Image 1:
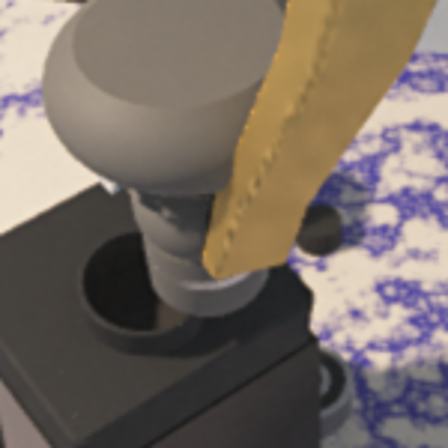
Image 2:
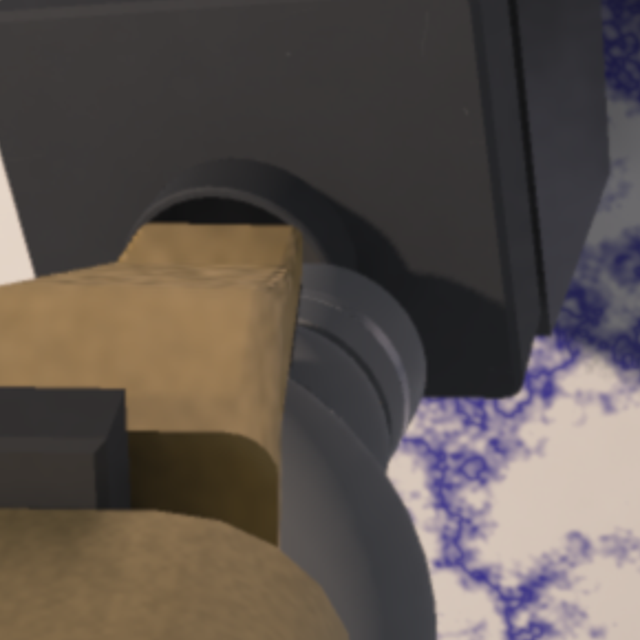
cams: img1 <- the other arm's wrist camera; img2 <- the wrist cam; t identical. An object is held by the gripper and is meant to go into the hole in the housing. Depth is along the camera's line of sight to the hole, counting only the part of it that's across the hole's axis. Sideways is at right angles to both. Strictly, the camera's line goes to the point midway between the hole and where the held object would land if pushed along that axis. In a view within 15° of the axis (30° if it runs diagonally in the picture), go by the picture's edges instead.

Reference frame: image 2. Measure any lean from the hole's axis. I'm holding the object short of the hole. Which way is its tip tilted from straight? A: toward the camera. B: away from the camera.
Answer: B

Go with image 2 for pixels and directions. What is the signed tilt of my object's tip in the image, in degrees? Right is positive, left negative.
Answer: 6°

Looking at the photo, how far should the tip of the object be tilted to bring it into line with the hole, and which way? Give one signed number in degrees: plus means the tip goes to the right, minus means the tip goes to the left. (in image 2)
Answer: -6°

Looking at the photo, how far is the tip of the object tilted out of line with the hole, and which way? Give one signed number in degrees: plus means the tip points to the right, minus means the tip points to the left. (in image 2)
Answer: 6°

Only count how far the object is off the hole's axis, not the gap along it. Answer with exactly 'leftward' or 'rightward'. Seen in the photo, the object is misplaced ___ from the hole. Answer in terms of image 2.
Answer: rightward

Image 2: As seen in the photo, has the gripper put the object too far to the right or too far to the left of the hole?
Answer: It has put it too far to the right.

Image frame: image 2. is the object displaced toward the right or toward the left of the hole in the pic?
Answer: toward the right
